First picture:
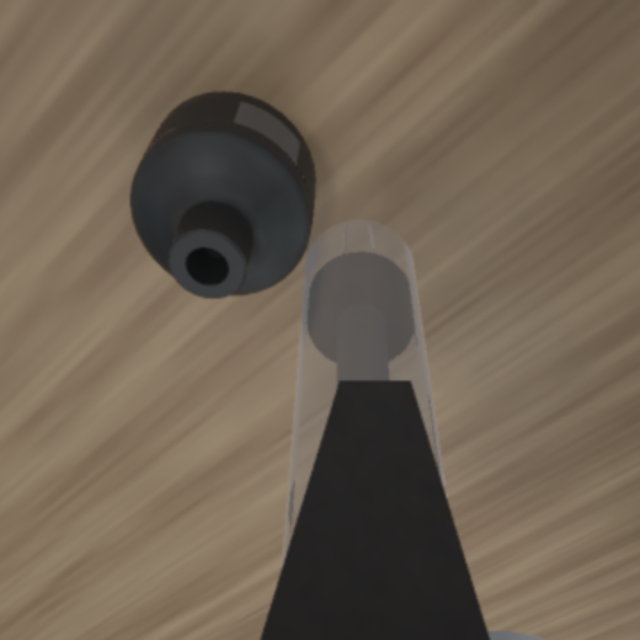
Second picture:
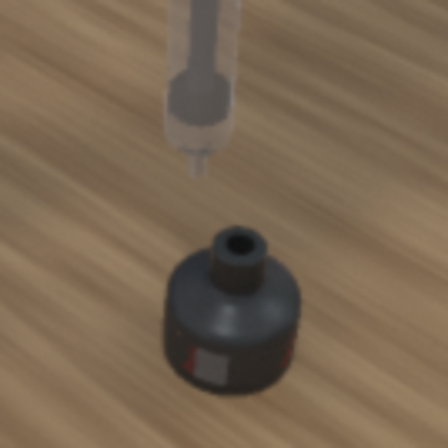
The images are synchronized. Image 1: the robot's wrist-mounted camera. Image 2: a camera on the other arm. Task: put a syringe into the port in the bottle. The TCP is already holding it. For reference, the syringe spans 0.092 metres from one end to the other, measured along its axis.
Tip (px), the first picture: [358, 232]
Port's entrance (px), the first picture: [207, 266]
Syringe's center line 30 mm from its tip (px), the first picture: [362, 346]
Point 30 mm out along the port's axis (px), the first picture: [170, 390]
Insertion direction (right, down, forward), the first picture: [-0.01, -0.69, 0.72]
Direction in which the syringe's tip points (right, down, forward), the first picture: [-0.03, -0.67, 0.74]
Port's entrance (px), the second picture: [240, 244]
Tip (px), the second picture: [196, 172]
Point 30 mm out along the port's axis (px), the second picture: [253, 140]
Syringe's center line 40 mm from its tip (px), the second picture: [203, 32]
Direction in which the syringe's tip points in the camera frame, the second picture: [-0.04, 0.83, 0.55]
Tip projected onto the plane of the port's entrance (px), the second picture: [196, 173]
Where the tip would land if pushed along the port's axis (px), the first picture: [358, 231]
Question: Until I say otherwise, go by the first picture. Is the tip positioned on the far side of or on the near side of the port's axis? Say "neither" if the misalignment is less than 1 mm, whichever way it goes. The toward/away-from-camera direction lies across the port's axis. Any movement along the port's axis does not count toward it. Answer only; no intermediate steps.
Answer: Near side
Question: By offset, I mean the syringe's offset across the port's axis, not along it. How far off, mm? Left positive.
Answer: -21.6 mm
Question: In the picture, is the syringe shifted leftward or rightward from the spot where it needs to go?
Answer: It's shifted rightward.
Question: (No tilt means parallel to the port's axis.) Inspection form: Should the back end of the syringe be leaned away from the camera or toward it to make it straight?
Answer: The back end should be leaned 2° away from the camera.
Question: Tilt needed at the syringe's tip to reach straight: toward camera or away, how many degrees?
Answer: Toward, 2°
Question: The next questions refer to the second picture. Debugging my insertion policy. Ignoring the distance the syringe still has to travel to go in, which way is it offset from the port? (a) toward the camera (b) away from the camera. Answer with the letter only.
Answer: b
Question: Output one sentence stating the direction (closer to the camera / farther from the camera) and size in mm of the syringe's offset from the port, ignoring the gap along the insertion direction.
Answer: The syringe is 21.4 mm farther from the camera.
